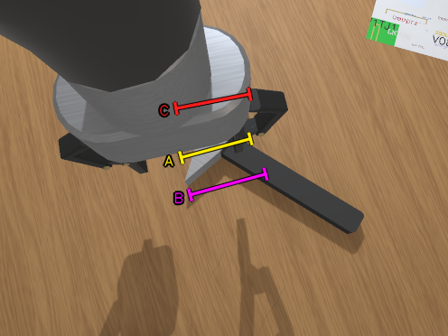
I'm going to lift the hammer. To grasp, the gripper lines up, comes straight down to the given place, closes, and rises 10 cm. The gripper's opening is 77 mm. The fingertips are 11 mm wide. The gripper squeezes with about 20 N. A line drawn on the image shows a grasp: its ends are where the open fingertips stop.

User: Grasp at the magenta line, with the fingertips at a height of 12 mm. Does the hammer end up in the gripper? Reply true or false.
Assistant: false
